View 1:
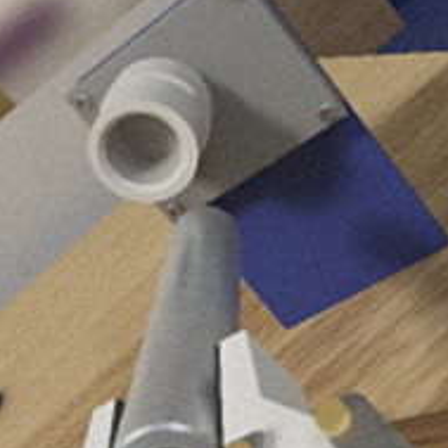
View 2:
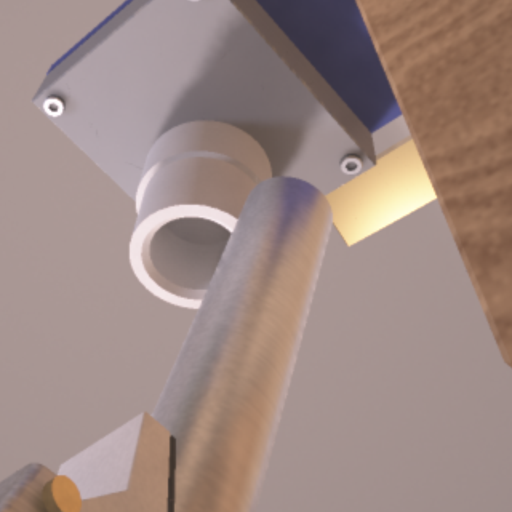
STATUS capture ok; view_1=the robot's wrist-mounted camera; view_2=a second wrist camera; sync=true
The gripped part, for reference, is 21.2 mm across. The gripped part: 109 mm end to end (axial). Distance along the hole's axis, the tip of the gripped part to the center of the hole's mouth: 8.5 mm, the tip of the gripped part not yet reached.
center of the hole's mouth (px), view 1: (142, 152)
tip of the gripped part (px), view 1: (206, 237)
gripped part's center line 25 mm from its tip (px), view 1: (202, 268)
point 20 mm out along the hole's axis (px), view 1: (130, 180)
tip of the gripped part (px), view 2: (288, 213)
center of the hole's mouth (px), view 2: (194, 258)
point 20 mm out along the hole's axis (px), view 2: (186, 308)
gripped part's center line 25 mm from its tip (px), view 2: (266, 276)
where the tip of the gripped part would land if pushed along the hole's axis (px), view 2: (288, 194)
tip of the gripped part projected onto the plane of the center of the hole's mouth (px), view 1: (208, 223)
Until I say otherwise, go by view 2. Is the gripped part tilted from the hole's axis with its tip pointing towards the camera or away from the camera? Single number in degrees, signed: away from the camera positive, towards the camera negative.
1
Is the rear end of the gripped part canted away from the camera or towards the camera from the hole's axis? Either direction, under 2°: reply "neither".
neither
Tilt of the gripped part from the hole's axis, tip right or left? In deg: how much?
11° right
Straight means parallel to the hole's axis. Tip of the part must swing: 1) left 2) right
1
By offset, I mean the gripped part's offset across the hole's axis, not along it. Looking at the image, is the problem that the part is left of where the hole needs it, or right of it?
It's right of it.
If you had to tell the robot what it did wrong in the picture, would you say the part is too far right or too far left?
I'd say it's too far right.
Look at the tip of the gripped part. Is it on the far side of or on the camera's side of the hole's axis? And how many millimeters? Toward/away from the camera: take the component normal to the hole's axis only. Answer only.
23.9 mm to the camera's side
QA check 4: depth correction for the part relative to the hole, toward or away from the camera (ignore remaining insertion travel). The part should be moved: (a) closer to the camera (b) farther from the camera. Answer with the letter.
b
